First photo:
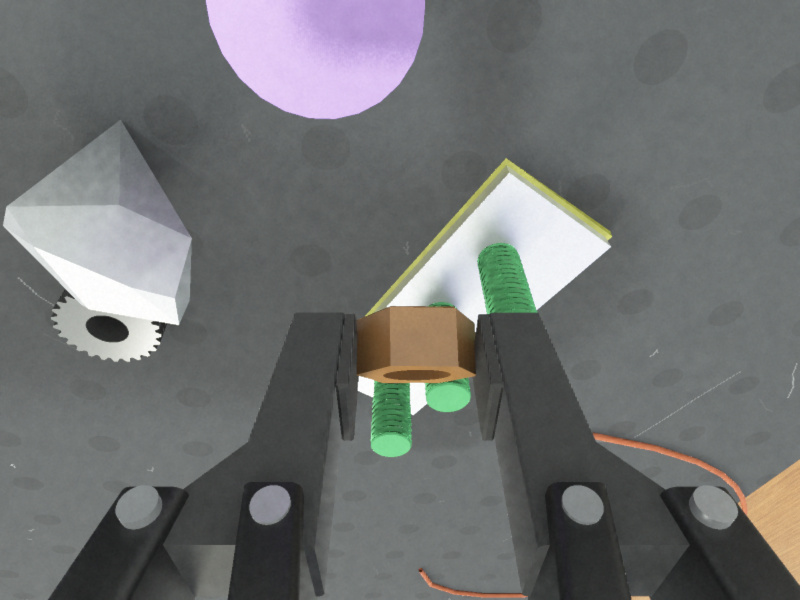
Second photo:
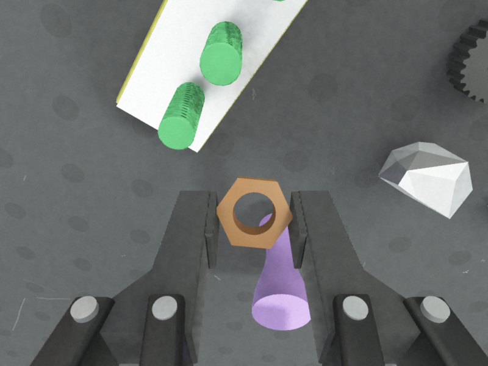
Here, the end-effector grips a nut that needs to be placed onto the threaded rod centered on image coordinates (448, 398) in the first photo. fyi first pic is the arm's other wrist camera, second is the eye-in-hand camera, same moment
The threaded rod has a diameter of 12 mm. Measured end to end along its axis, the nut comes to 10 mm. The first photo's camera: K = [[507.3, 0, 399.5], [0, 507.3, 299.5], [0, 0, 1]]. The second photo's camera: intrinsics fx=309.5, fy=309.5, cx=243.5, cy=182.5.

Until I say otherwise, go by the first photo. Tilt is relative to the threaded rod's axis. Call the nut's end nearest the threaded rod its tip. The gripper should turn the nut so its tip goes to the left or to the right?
So the tip goes to the left.

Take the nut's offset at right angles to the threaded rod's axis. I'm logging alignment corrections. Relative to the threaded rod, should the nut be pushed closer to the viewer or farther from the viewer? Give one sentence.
It should be pushed farther from the viewer.

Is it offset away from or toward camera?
Toward

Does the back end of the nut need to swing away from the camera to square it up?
No

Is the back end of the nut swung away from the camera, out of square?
Yes
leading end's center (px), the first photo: (415, 320)
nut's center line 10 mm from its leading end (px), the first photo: (417, 374)
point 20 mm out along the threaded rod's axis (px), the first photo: (454, 469)
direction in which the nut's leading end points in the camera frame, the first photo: [-0.01, -0.95, 0.30]
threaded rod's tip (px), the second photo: (220, 65)
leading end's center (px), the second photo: (253, 208)
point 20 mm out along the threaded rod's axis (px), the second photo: (215, 91)
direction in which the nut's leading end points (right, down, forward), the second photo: [0.01, -0.07, 1.00]
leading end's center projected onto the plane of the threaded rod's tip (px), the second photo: (252, 182)
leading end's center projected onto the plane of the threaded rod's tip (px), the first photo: (414, 275)
